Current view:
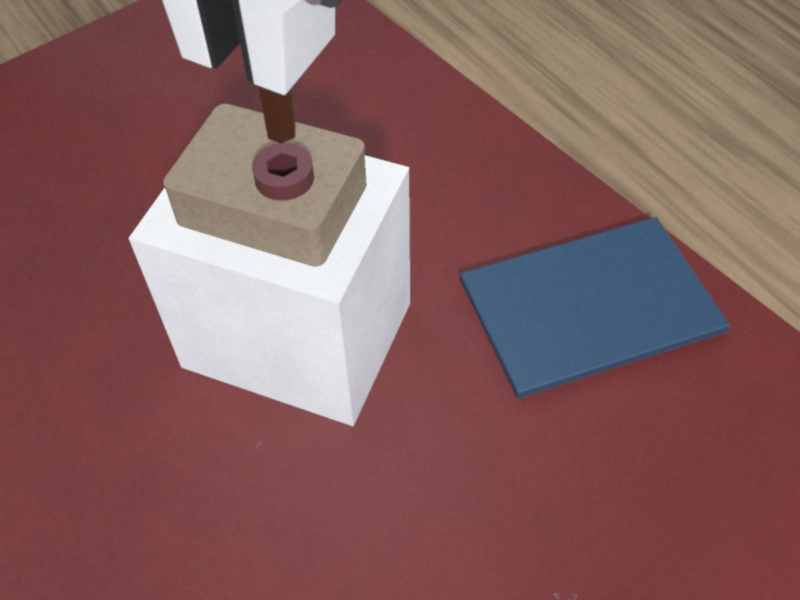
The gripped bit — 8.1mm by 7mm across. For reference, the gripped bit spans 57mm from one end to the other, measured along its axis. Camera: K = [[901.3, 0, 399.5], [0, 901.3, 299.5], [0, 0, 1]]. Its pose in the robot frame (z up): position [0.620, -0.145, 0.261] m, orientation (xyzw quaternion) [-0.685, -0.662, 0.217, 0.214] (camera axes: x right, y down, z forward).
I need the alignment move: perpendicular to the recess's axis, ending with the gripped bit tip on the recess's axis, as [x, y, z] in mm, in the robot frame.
[2.2, -0.9, 0.0]
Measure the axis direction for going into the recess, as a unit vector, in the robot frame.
[0.00, 0.00, -1.00]
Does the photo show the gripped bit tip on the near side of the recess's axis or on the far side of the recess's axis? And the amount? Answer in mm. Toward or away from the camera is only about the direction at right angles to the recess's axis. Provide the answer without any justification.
far side, 2 mm
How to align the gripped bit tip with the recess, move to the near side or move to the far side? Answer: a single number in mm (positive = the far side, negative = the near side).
-2
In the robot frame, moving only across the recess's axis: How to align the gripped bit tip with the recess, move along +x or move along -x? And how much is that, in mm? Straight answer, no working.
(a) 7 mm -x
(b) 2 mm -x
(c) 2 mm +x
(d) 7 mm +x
c
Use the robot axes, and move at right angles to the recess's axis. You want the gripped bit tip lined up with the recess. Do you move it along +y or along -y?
-y
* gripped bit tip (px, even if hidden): [282, 134]
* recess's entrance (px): [282, 164]
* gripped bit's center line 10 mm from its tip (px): [277, 104]
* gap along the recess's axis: 9 mm
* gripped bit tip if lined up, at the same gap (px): [277, 140]
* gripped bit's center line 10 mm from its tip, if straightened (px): [277, 104]
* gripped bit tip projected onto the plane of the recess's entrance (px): [286, 158]
